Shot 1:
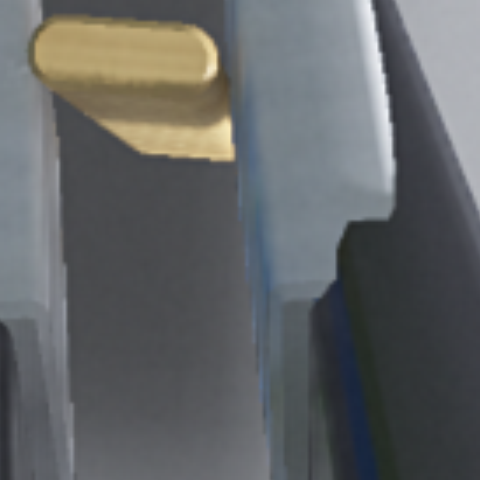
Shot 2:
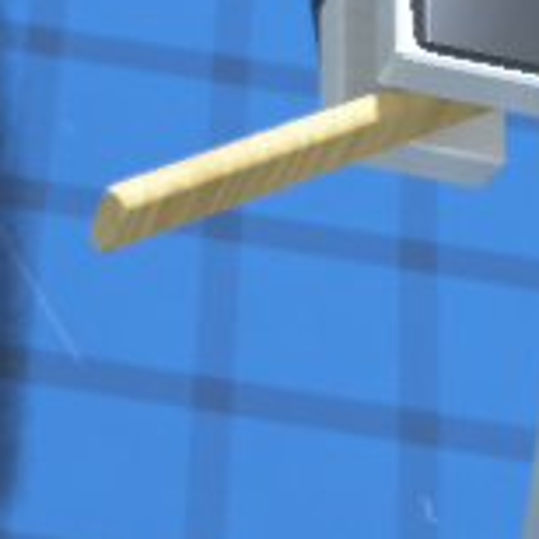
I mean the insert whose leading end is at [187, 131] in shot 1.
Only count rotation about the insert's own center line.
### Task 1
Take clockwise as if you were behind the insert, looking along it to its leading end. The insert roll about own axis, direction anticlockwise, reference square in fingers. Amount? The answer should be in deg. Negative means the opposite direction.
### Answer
-9
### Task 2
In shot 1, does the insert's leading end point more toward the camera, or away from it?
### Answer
away
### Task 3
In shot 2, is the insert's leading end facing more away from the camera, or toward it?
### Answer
toward
